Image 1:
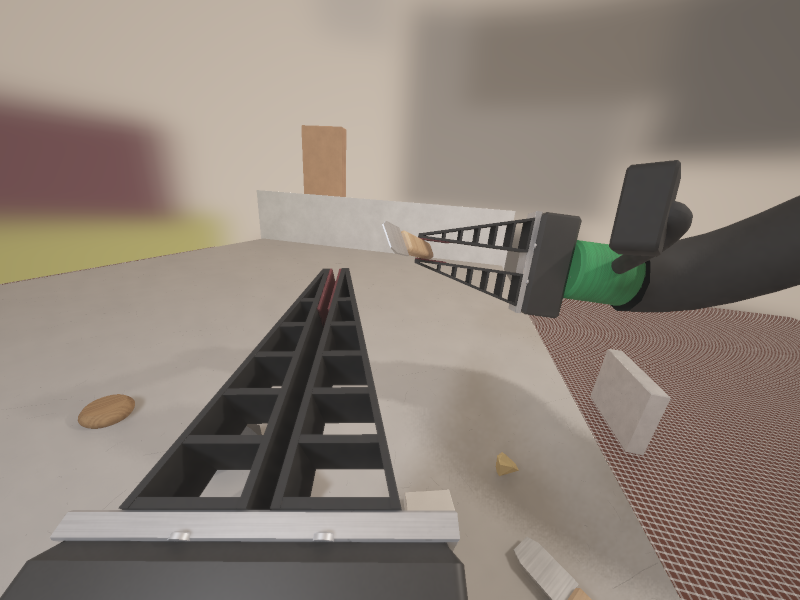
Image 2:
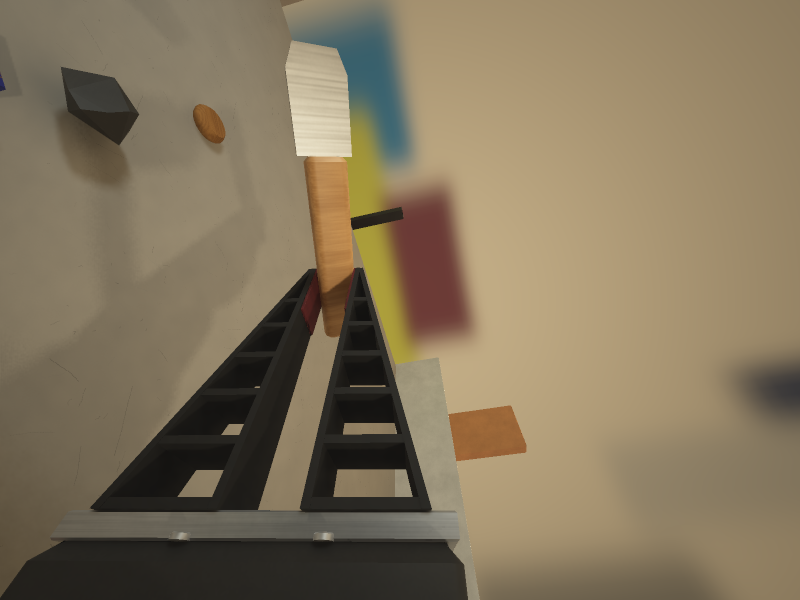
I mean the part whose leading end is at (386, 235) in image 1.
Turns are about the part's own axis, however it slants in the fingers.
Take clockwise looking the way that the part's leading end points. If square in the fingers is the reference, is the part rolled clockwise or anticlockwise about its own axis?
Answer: Clockwise

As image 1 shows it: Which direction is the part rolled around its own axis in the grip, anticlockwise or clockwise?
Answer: Anticlockwise

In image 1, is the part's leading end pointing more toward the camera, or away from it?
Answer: Toward
